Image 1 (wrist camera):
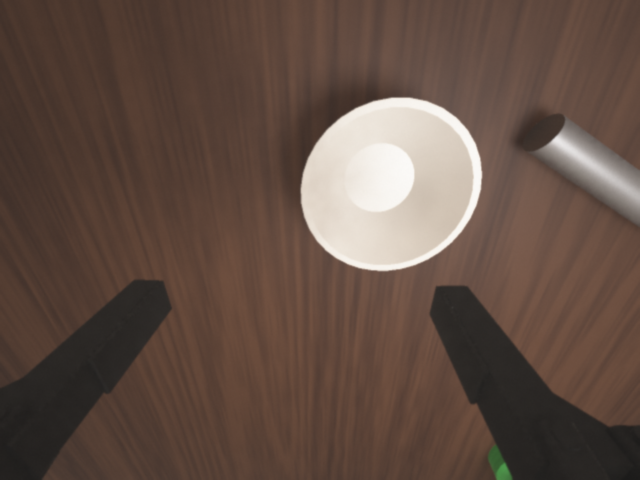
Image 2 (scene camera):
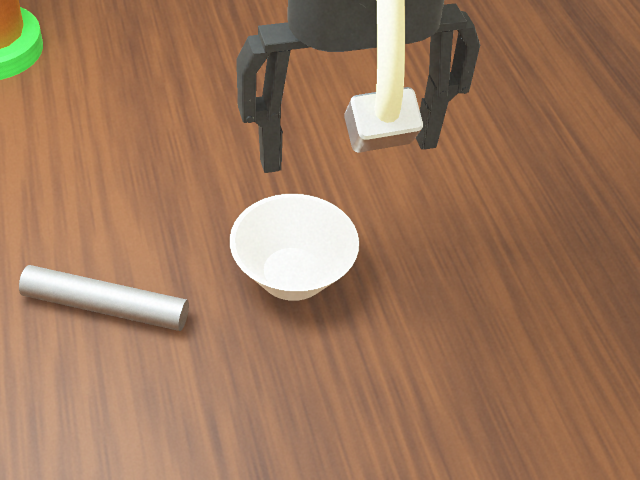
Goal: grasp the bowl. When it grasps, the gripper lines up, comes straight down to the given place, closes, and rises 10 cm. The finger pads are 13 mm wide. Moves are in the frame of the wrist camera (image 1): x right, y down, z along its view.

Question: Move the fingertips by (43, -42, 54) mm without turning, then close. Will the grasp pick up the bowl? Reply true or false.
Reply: true

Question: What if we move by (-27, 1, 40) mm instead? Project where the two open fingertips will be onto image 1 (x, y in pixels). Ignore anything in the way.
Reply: (157, 280) and (346, 284)

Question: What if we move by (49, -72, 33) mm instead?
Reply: (306, 134) and (507, 135)

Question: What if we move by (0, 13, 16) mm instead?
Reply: (189, 316) and (416, 321)

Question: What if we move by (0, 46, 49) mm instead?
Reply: (217, 362) and (395, 366)

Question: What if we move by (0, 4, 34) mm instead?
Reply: (206, 288) and (403, 292)

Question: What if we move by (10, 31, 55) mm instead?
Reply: (238, 331) and (410, 335)

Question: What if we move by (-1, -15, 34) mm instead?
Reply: (203, 250) and (401, 253)

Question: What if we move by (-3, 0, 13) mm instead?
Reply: (178, 288) and (411, 292)
